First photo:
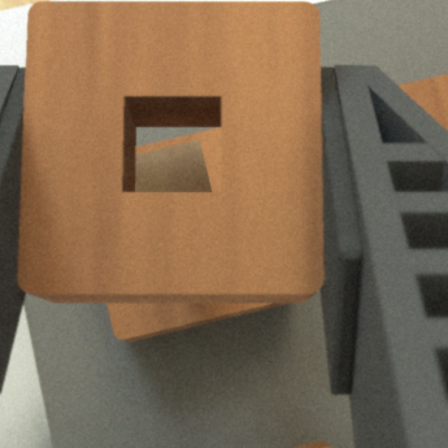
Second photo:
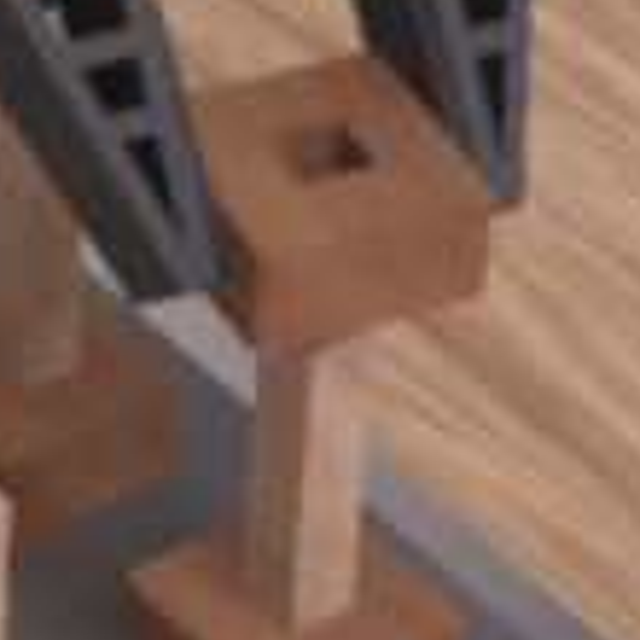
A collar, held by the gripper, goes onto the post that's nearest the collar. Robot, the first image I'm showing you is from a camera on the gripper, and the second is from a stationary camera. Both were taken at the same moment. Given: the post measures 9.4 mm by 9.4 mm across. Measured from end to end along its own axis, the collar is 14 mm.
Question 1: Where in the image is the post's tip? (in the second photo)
(317, 319)
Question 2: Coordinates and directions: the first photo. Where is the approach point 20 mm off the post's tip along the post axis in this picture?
(161, 153)
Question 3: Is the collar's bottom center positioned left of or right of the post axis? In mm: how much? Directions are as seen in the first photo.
1 mm right
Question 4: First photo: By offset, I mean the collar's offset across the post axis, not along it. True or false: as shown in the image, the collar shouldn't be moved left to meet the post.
False
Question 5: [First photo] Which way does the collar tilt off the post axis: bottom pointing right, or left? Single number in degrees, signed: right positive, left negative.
+0.1
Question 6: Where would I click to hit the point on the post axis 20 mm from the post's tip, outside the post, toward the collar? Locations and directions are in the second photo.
(327, 184)
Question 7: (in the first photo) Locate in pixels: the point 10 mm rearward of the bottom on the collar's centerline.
(174, 152)
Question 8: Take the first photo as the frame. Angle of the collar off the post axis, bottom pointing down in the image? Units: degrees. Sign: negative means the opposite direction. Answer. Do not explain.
+0.3
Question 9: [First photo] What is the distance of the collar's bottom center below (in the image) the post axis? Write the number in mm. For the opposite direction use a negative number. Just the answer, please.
0
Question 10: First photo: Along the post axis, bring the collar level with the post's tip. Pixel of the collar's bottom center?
(183, 185)
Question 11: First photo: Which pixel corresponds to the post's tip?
(171, 184)
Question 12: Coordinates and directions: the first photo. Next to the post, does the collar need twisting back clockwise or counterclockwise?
counterclockwise
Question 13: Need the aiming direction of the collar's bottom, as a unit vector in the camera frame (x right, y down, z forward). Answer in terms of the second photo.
[0.01, 0.86, 0.51]
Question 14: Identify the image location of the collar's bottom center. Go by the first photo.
(179, 169)
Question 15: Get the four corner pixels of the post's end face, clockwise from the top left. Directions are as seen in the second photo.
(260, 313), (321, 284), (374, 326), (312, 355)
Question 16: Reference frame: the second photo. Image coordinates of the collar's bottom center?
(311, 249)
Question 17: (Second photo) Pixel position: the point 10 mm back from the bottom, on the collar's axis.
(316, 180)
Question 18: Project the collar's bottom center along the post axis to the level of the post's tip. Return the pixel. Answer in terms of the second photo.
(305, 322)
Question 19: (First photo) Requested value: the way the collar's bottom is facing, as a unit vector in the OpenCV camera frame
[0.00, 0.18, 0.98]
